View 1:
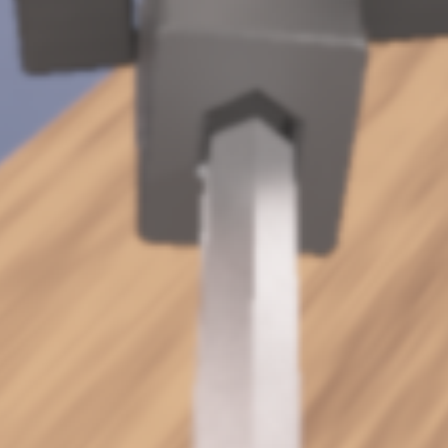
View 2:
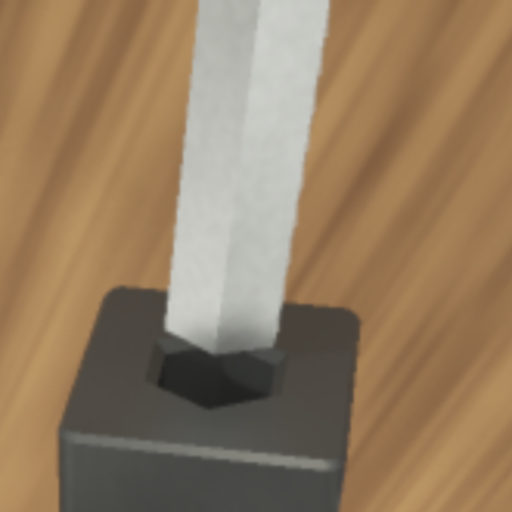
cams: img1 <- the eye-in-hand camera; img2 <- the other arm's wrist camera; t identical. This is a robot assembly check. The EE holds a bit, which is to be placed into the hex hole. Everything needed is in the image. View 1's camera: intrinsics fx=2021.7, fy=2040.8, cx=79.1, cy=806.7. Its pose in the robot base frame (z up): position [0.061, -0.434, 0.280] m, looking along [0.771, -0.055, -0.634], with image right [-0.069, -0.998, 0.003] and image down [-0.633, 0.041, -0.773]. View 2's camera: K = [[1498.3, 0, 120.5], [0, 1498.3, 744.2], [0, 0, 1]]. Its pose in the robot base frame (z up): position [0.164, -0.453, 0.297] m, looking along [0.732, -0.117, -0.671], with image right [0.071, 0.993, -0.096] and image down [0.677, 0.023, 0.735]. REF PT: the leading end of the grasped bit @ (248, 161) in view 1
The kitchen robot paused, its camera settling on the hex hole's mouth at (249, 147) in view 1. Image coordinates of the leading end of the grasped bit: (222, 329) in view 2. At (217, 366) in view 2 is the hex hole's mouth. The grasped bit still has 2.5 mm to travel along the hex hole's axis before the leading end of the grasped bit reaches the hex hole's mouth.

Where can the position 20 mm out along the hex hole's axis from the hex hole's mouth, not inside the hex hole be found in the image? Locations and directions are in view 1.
(262, 266)
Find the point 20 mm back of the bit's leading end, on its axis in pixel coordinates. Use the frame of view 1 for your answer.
(246, 282)
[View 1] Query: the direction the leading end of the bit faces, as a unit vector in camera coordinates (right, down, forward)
[0.07, -0.66, 0.75]
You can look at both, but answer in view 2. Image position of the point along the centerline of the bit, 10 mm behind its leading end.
(244, 164)
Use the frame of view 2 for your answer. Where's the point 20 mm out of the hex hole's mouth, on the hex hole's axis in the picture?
(242, 18)
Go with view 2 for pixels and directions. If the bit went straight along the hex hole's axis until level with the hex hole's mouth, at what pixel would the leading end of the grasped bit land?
(220, 366)
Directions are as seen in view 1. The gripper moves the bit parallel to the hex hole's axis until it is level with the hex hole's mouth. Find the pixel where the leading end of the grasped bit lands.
(247, 147)
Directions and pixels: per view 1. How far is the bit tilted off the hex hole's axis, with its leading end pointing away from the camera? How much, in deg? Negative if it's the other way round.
1
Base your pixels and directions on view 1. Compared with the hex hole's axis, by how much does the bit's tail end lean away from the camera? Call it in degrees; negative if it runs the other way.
-1
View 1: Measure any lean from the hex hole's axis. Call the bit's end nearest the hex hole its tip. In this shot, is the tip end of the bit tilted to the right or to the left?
It's tilted to the right.
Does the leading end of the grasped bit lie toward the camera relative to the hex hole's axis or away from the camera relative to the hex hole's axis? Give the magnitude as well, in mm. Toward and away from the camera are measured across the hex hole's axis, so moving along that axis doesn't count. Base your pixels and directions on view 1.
0 mm
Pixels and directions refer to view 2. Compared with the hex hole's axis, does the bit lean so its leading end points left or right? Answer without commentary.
left
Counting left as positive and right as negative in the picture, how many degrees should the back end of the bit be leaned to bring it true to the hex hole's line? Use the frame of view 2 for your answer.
3°
